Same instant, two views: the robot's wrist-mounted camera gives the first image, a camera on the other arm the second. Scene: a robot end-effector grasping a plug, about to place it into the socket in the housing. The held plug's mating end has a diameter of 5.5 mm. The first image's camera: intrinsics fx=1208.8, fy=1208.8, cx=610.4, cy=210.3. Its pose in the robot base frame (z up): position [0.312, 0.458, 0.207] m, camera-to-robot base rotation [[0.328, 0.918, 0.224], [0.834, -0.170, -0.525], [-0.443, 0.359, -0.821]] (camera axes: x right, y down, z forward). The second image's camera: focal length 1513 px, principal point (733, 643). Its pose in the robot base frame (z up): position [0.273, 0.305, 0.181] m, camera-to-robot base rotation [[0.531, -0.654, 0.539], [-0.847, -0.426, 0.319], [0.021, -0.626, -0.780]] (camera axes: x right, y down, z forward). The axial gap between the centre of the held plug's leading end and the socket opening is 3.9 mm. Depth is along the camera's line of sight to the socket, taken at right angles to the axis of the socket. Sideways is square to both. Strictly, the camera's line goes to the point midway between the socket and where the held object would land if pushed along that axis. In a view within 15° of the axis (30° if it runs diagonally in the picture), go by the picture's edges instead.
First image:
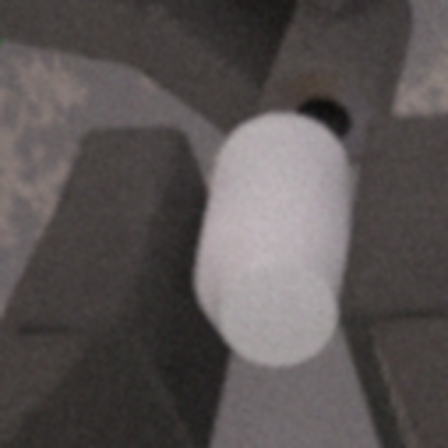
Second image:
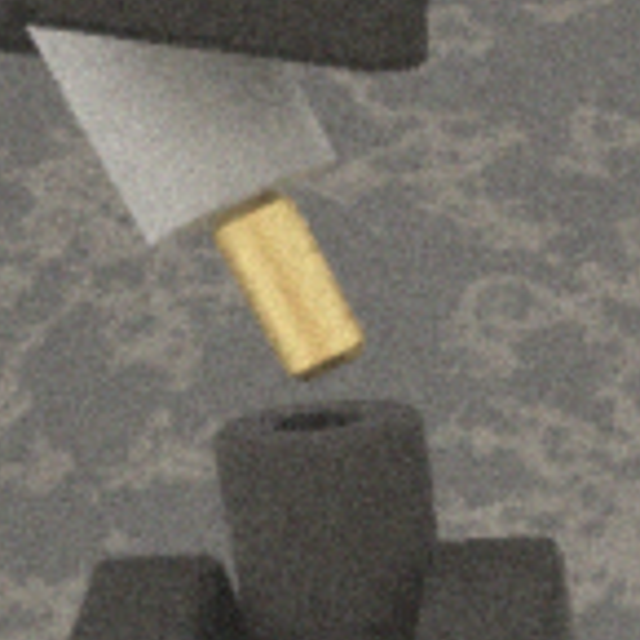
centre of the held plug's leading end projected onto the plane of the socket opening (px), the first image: (291, 123)
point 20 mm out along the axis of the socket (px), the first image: (286, 236)
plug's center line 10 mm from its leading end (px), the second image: (253, 219)
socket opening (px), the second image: (318, 421)
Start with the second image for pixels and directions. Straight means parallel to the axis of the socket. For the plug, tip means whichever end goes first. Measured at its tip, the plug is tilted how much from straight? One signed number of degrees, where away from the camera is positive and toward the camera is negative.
-8°
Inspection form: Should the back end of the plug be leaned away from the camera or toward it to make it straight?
The back end should be leaned 8° toward the camera.
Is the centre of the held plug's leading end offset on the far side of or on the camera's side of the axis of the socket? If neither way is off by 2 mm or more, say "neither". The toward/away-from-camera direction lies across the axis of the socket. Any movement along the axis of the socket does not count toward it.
camera's side
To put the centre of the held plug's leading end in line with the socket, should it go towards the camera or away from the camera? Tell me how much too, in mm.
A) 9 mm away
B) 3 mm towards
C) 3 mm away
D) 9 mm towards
C
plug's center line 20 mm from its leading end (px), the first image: (282, 207)
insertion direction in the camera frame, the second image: [0.05, 0.93, 0.37]
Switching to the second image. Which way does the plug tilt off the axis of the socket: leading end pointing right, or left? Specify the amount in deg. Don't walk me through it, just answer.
20° right
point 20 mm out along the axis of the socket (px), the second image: (268, 99)
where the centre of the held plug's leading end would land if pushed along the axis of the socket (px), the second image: (342, 429)
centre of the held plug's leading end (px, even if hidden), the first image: (284, 144)
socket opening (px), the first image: (323, 119)
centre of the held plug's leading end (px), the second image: (333, 368)
